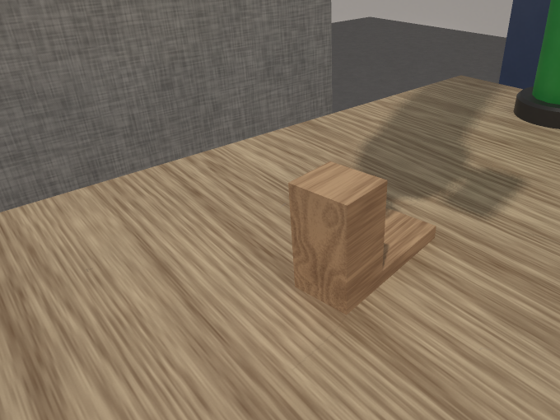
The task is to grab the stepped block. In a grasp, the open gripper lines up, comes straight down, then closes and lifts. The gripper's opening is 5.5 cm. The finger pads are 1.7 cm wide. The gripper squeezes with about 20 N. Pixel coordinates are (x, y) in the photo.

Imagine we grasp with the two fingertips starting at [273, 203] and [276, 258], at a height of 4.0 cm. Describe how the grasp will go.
It slips out as the fingers close.
